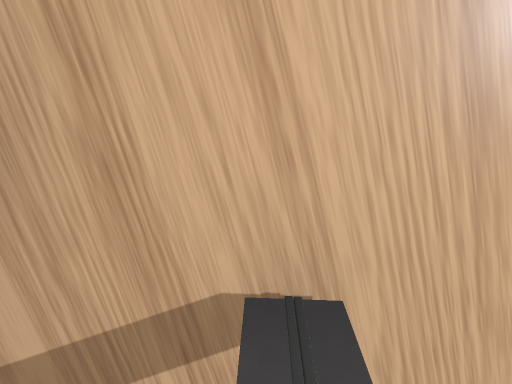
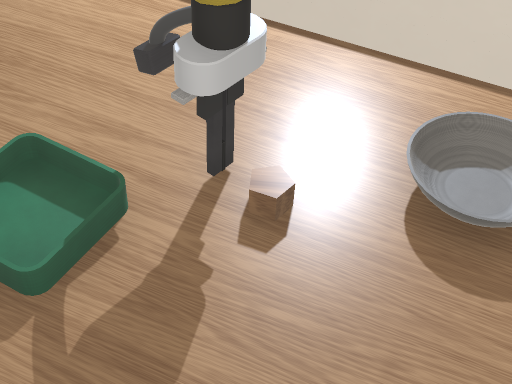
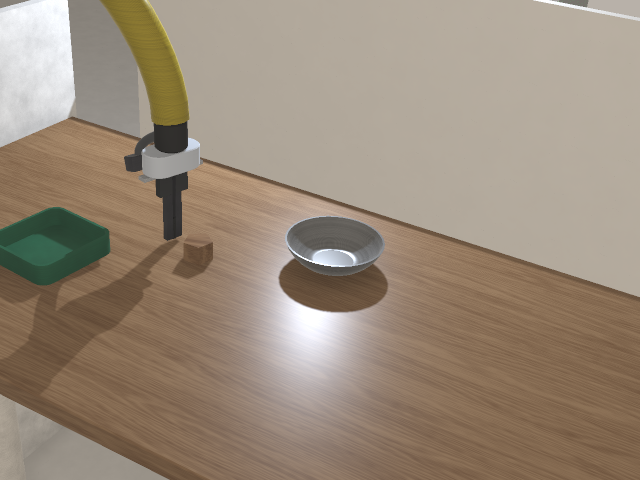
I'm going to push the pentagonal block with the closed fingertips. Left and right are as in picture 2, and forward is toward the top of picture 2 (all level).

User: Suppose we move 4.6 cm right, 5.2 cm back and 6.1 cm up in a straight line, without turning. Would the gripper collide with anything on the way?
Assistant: No
